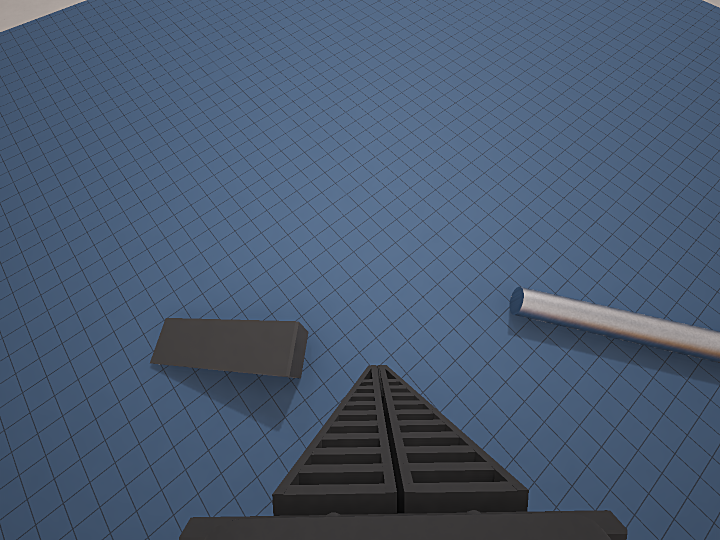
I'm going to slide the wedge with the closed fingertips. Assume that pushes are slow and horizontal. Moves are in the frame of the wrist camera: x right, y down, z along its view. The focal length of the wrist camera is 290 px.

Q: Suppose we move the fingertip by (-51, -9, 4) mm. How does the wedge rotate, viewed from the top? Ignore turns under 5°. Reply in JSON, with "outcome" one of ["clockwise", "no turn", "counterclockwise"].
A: {"outcome": "no turn"}
